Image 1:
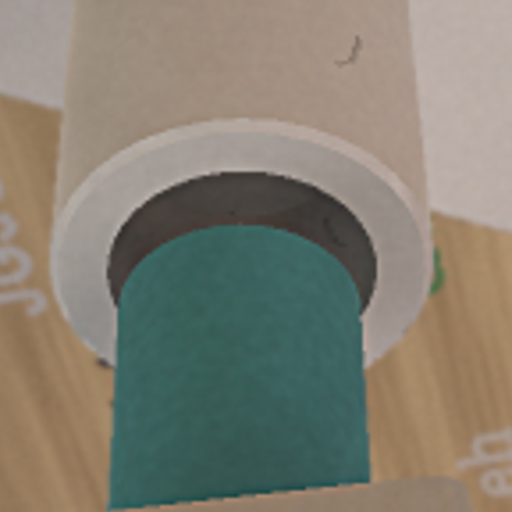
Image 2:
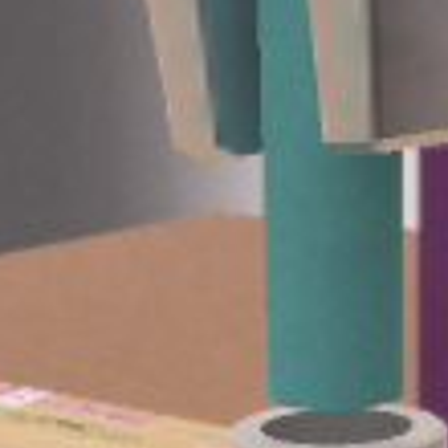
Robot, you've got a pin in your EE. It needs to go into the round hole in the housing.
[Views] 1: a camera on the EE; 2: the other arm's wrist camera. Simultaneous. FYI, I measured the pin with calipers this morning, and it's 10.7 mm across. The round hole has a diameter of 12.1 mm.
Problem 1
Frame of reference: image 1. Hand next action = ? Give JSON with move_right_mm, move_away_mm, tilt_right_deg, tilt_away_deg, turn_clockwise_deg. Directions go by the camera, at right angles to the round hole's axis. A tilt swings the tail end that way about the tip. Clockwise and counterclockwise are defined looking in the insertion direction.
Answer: {"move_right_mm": 0.1, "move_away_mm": 0.0, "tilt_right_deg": 0, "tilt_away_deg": 0, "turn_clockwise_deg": 0}
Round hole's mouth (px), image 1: x=242, y=274
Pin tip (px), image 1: x=239, y=315
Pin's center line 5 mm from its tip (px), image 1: x=240, y=400
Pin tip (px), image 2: x=335, y=394
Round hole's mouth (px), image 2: x=336, y=426
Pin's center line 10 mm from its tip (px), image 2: x=333, y=270
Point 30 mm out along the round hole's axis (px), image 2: x=332, y=40
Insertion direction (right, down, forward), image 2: [0.07, 0.94, 0.32]
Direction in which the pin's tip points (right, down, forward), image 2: [0.07, 0.94, 0.32]
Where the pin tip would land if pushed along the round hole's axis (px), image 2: x=335, y=426
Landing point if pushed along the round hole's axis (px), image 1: x=239, y=274
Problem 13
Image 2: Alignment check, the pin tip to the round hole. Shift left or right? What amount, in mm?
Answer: 0 mm
